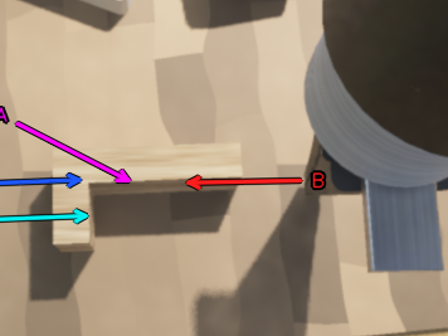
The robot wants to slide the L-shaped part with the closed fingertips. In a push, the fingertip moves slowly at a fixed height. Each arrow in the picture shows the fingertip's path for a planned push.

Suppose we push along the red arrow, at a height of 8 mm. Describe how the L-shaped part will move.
It slides along with almost no turn.
